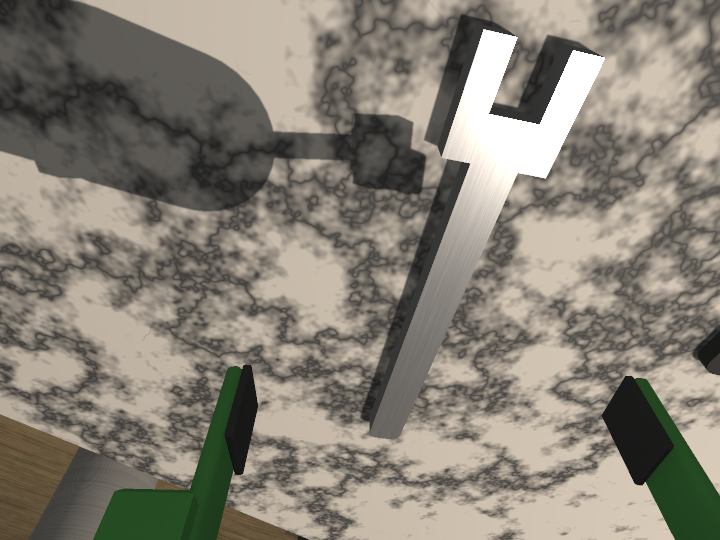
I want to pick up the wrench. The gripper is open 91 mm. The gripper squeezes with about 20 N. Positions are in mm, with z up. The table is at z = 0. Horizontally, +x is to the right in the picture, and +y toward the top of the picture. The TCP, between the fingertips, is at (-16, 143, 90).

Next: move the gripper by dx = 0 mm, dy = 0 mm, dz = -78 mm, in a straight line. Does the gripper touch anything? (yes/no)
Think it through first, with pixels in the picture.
Path of the gripper's tip: (434, 390) to (410, 228)
Height above the table: 90 mm to 12 mm
Nothing is in the way.
Answer: no
